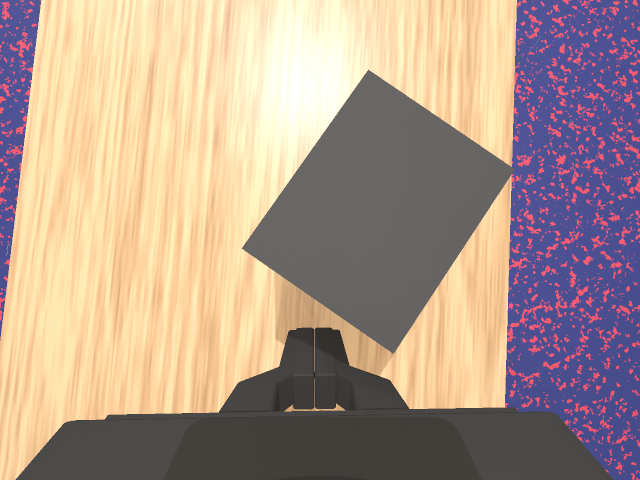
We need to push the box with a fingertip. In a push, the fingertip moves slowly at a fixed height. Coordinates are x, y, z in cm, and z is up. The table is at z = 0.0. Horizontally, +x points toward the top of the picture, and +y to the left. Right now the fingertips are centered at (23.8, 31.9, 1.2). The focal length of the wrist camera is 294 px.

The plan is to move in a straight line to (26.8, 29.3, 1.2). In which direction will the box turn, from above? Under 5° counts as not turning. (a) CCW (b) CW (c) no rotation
a

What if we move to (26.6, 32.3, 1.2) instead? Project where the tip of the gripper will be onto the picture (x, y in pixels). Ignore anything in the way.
(303, 281)

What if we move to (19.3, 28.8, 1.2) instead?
(381, 443)

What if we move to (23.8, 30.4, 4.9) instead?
(357, 374)

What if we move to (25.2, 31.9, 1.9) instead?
(314, 315)
